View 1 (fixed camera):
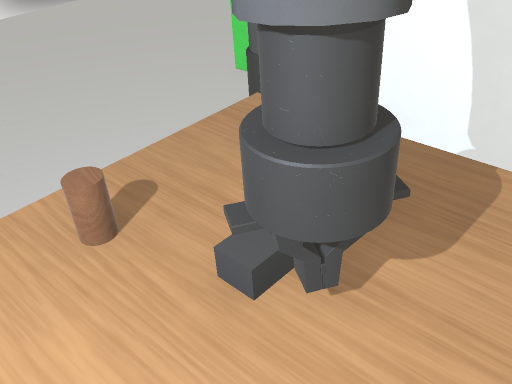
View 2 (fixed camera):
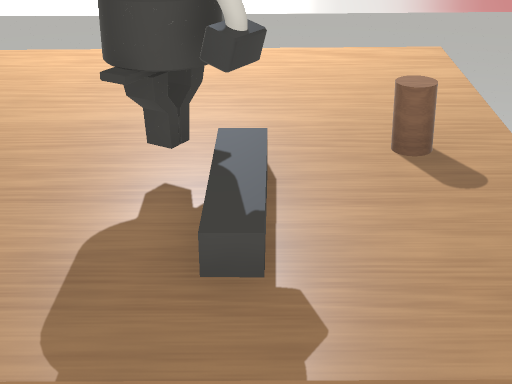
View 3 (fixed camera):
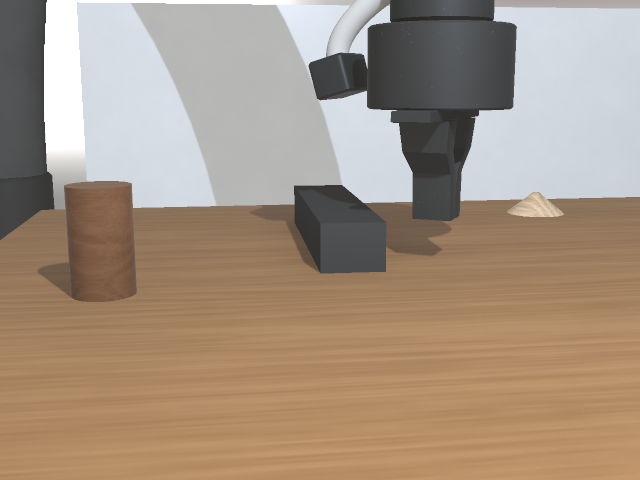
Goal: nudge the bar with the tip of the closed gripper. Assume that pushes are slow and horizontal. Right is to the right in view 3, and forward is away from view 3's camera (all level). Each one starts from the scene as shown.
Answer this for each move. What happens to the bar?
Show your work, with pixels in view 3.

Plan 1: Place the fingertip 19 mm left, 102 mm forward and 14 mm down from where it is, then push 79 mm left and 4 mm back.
Center of mass: [333, 222]
Path: [389, 213] to [279, 214]
Looking along the push, its line passes 44 mm right of the center of mass.
Pushing on the right turns it counterclockwise.
Answer: It slides, and turns counterclockwise by about 40° (seen from above).

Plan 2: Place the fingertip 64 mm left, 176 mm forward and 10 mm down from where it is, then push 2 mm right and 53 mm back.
Center of mass: [333, 222]
Path: [325, 194] to [328, 204]
The line of the push goes through the center of mass.
That leaves almost no lever to turn it.
Answer: It slides along with almost no turn.
